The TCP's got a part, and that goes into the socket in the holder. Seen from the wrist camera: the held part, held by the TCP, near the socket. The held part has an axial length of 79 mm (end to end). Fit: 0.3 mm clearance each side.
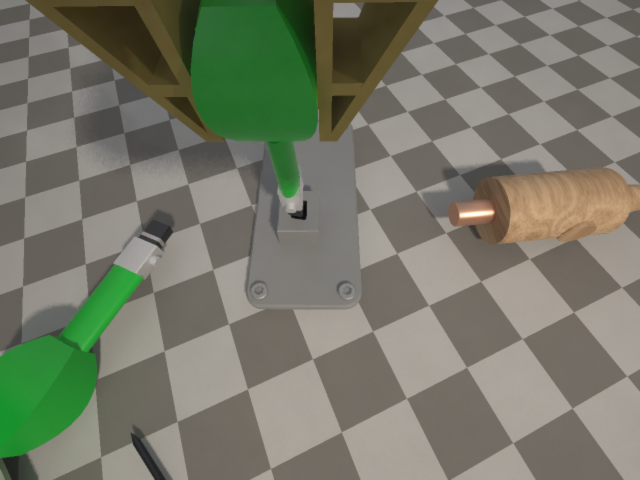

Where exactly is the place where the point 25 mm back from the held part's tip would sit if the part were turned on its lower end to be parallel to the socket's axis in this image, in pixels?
(288, 159)
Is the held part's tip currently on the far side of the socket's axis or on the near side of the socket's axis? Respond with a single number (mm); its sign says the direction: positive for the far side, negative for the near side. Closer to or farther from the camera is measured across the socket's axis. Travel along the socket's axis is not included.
-1
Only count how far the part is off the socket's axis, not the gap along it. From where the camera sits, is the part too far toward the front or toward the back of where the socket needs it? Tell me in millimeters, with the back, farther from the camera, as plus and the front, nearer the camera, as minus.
-1 mm
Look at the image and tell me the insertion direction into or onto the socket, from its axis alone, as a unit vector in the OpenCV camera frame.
[0.02, 0.49, 0.87]
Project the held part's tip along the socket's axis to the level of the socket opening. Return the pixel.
(296, 212)
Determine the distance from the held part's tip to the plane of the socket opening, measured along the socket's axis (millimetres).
4
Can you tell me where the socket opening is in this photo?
(298, 210)
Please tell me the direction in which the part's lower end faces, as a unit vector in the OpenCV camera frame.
[0.02, 0.32, 0.95]
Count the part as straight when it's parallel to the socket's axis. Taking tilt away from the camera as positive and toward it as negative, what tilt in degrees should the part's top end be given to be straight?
+10°
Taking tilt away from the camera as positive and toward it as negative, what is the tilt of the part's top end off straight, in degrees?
-10°
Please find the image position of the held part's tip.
(295, 206)
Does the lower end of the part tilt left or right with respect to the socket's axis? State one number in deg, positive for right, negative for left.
+2
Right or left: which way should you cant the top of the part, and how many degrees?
Right, 2 degrees
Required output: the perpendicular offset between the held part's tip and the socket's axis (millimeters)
1
